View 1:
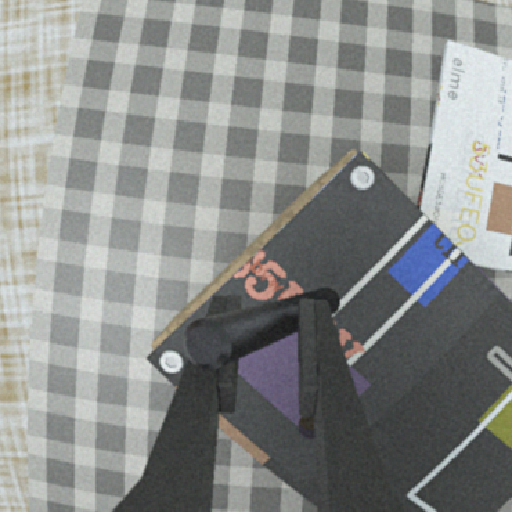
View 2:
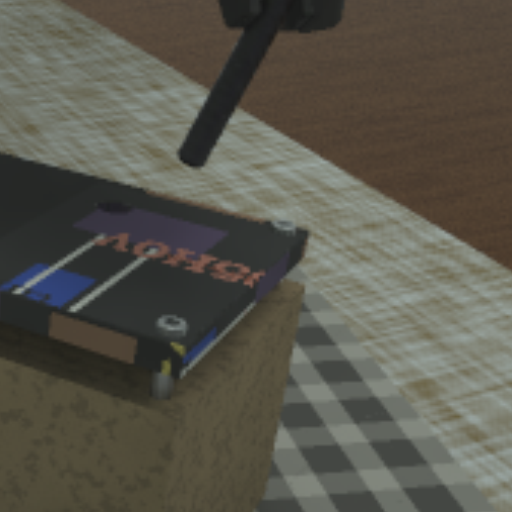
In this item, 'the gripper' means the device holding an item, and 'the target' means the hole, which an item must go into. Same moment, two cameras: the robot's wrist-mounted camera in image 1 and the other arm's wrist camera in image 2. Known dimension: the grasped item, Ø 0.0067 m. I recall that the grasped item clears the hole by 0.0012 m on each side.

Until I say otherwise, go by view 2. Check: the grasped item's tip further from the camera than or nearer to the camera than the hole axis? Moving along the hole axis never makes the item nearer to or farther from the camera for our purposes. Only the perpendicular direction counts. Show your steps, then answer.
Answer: View 2: tip at (188, 163), hole at (114, 207)
View 1: tip at (327, 301), hole at (313, 426)
Let g be the gap along the axis, d the offset away from view 2's camera, and s the offset to the right in view 2
s ≈ 16.0 mm
In view 2 it looks 11.6 mm out along the axis: 0.94 g + 0.34 d - 0.01 s = 11.6
In view 1 it looks -27.5 mm out along the axis: 0.39 g + 0.77 d - 0.51 s = -27.5
Solving: g = 26.4 mm, d = -38.5 mm
Answer: Nearer

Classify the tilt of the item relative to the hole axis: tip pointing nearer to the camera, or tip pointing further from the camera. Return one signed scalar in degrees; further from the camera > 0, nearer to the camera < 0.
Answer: -4

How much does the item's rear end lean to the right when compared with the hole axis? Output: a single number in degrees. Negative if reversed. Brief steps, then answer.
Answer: Tip at (188, 163)
30 mm back along its center line: (256, 38)
If it were straight, that would be at (210, 27)
The difference has a component of 47.9 px to the right
At about 4.8 px/mm, that's 47.9 / 4.8 = 10.0 mm
Its rear end leans asin(10.0 / 30) = 19° that way, so its tip points to the left
Answer: +19

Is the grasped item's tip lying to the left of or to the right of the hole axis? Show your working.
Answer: Tip at (188, 163), hole at (114, 207)
Gap along the axis ≈ 26.5 mm
Pushed straight in, it lands at (171, 271)
Its miss has a component of 64.7 px to the right
Scale that way ≈ 4.06 px/mm
Offset = 64.7 / 4.06 = 15.9 mm
Answer: Right

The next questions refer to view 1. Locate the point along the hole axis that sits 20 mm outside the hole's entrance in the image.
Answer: (319, 455)

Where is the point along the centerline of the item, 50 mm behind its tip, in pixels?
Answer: (240, 332)

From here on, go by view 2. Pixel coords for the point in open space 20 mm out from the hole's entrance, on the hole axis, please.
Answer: (124, 134)

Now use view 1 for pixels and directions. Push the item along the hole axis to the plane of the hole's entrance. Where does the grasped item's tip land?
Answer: (317, 285)
